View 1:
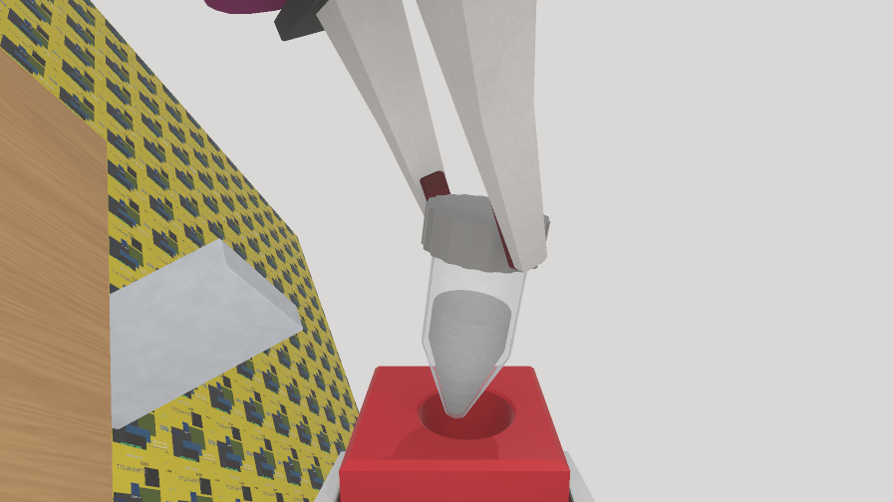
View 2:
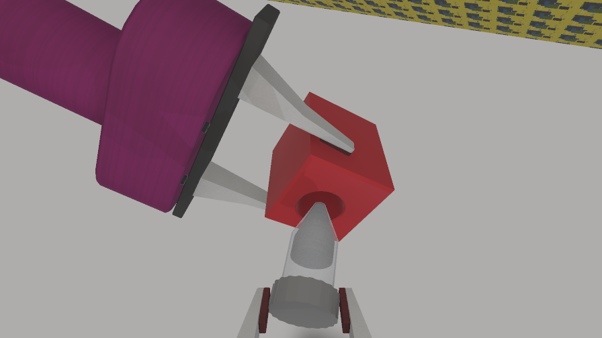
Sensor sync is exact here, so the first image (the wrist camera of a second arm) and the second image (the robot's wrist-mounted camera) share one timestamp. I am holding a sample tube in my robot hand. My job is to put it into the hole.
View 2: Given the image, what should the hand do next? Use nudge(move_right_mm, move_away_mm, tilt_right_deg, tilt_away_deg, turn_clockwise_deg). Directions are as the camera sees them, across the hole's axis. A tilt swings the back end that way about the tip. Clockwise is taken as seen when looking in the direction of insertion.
nudge(0.0, 3.3, 9, -3, 0)
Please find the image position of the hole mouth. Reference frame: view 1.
[466, 409]
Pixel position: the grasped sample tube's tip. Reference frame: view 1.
[455, 411]
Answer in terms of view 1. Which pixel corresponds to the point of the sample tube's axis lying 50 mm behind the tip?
[486, 221]
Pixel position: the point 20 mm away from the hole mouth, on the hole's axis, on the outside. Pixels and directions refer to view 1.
[466, 336]
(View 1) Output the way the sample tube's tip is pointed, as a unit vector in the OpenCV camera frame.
[-0.13, 0.94, 0.31]
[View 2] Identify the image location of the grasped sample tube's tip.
[319, 205]
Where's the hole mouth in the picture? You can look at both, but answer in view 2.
[320, 208]
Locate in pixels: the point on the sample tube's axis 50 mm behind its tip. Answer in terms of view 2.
[303, 308]
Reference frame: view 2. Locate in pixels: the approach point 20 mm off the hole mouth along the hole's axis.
[321, 242]
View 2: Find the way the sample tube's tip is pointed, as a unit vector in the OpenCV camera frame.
[0.16, -0.71, 0.69]
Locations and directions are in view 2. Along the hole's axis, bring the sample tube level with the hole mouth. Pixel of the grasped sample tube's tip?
[319, 204]
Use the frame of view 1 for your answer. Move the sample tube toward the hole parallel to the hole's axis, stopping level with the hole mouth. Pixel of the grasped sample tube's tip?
[455, 413]
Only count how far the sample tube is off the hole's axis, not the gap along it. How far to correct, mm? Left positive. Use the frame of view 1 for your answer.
-2.7 mm
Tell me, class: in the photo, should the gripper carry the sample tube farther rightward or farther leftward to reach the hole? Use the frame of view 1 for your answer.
It should carry it farther rightward.
